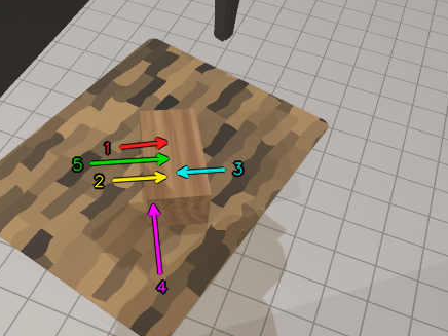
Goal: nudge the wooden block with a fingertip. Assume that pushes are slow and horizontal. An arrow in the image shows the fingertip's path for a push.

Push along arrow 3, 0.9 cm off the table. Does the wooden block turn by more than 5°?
No.
